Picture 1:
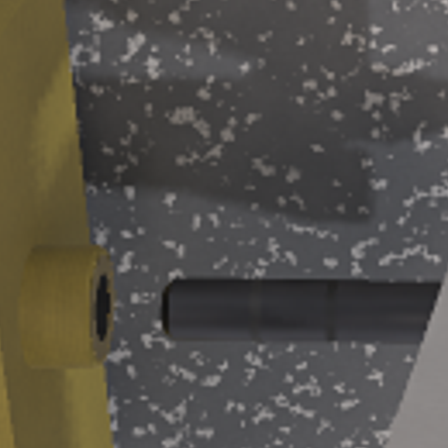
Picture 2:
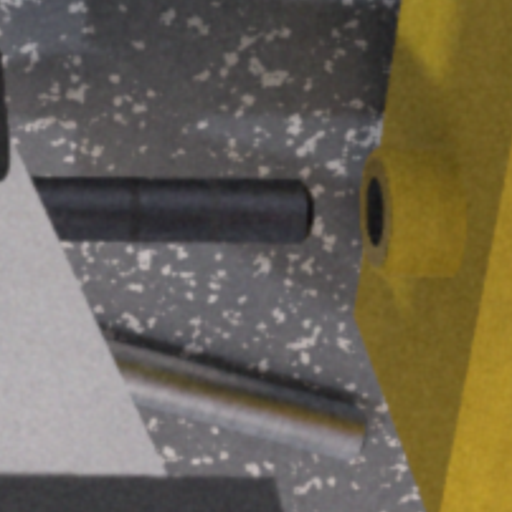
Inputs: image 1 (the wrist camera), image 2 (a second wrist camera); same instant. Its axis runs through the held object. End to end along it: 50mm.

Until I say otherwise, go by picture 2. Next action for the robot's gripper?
It's lined up and straight, so slide it straight in.
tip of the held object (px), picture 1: [164, 308]
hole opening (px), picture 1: [102, 307]
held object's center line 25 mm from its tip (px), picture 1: [412, 312]
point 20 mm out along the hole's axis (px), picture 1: [300, 309]
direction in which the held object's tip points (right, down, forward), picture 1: [-1.00, -0.01, 0.03]
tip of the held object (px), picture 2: [309, 211]
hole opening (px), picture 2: [375, 211]
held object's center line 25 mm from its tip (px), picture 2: [48, 208]
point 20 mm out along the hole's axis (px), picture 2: [166, 209]
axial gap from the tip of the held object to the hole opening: 6 mm
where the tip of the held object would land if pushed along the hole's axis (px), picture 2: [375, 212]
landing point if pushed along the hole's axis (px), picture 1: [102, 308]
